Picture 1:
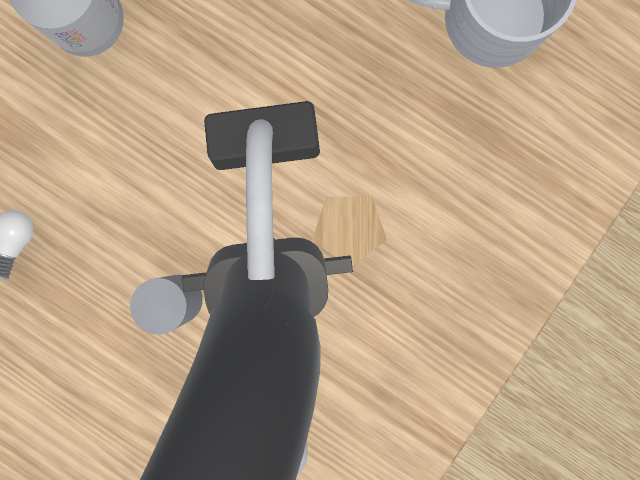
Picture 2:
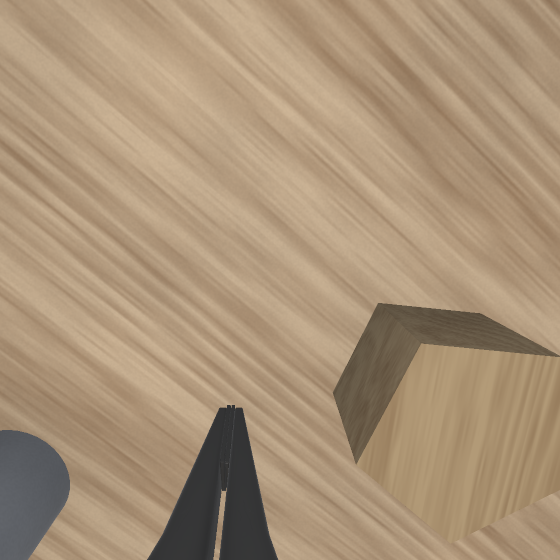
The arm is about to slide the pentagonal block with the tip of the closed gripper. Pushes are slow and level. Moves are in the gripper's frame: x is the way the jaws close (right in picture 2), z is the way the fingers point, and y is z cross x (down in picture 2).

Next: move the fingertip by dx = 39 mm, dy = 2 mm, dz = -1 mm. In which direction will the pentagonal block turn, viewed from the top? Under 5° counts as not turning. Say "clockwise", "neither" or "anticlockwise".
anticlockwise

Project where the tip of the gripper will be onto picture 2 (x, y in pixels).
(378, 425)

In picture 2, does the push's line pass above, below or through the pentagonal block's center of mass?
Below it

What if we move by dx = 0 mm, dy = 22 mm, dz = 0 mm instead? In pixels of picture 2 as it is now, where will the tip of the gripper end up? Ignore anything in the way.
(234, 475)

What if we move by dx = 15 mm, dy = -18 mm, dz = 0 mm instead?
(289, 366)
